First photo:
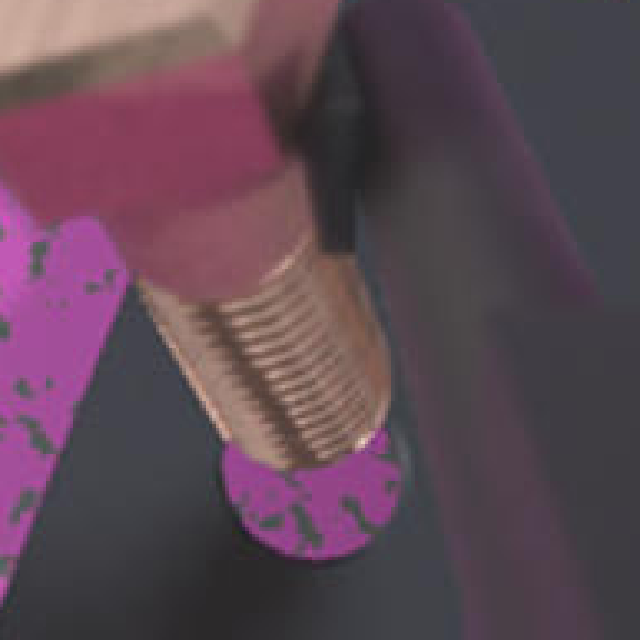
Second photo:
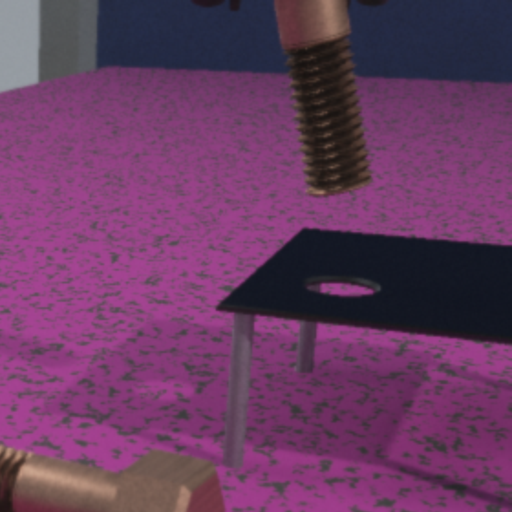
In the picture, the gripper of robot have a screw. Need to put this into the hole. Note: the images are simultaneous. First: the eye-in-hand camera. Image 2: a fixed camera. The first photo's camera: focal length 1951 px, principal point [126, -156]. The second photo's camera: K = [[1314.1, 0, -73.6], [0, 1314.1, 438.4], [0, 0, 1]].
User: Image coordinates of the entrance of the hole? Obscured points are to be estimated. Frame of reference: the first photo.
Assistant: [312, 465]

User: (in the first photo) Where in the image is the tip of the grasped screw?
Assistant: [301, 383]

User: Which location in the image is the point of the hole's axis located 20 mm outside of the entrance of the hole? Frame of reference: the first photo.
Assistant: [330, 389]

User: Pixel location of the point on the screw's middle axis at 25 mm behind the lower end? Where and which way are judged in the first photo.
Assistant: [243, 259]

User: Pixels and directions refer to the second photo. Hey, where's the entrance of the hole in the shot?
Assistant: [340, 285]

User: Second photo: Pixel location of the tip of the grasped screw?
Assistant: [339, 187]

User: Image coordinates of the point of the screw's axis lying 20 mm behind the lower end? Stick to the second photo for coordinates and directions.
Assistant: [326, 105]

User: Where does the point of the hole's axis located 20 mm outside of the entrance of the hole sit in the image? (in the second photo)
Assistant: [349, 204]

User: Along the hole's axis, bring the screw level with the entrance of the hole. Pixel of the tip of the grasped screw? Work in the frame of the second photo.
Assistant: [329, 286]

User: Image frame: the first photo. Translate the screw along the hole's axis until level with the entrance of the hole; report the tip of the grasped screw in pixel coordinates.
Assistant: [283, 476]

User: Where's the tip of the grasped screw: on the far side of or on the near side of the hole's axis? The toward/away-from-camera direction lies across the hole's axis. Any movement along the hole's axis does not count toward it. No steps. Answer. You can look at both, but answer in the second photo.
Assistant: near side

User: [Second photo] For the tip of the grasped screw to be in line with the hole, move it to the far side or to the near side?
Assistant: far side

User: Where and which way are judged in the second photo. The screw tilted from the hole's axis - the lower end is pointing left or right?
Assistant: right

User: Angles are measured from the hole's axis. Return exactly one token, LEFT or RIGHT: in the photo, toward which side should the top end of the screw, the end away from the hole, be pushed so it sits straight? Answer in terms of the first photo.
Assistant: RIGHT

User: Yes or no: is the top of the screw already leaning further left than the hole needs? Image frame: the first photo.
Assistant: yes
